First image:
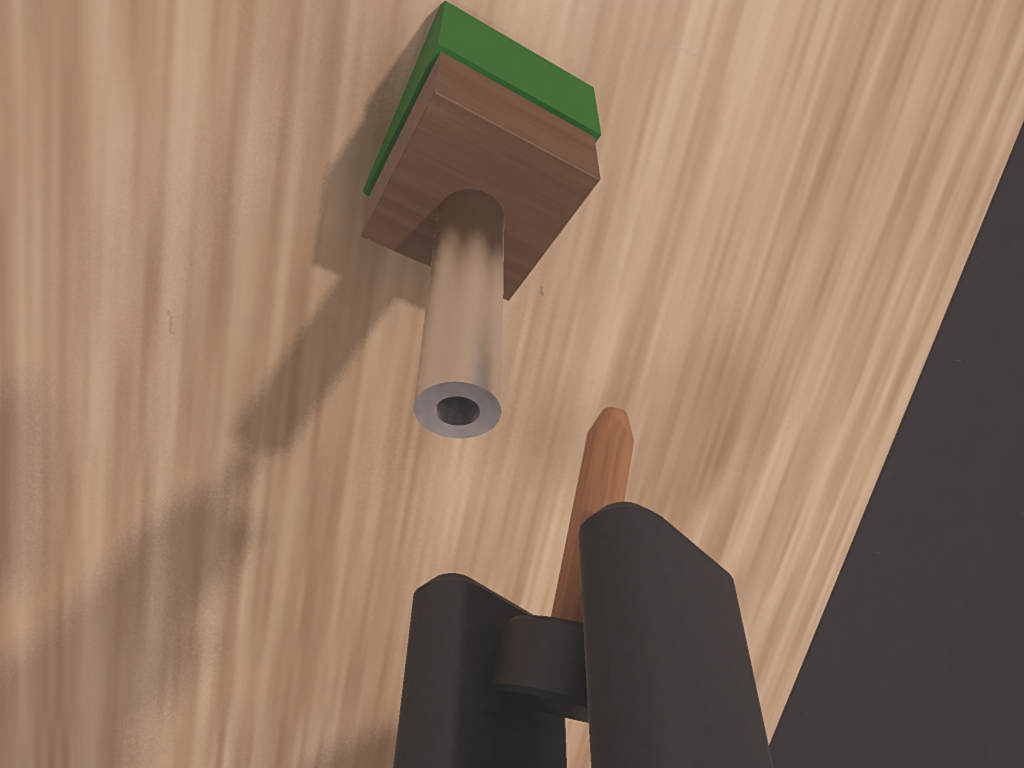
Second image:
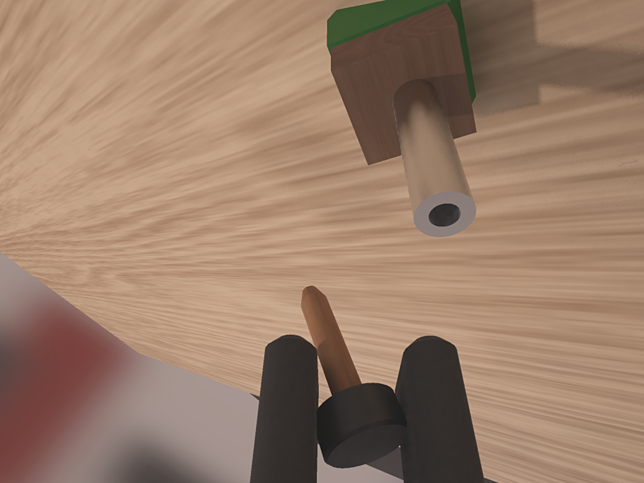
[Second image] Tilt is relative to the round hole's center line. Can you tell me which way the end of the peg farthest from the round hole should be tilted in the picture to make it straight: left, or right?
Left
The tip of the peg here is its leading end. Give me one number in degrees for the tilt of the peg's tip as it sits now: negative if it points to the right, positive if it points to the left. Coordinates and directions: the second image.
+18°
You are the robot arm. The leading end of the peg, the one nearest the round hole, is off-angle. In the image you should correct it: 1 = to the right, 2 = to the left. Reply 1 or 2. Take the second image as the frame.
1
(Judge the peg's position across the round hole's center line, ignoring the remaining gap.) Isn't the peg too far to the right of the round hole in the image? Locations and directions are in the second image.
No
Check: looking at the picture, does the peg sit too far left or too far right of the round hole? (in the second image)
Too far left
